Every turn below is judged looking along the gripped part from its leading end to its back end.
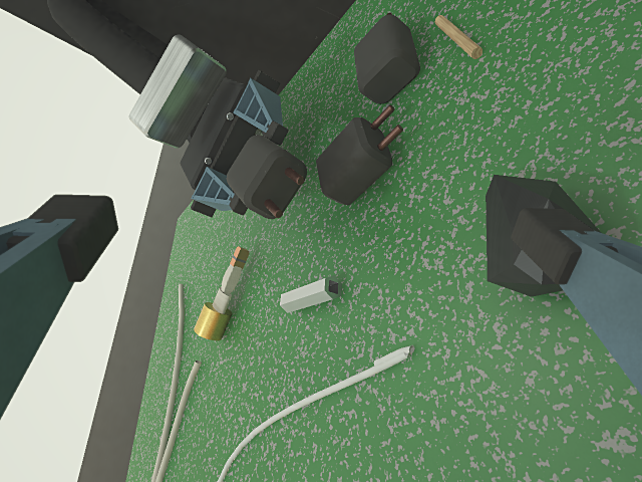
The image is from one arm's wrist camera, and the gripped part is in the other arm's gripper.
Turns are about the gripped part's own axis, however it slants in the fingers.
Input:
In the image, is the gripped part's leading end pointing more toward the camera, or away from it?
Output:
toward
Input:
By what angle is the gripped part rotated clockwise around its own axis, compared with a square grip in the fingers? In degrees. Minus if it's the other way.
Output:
5.3
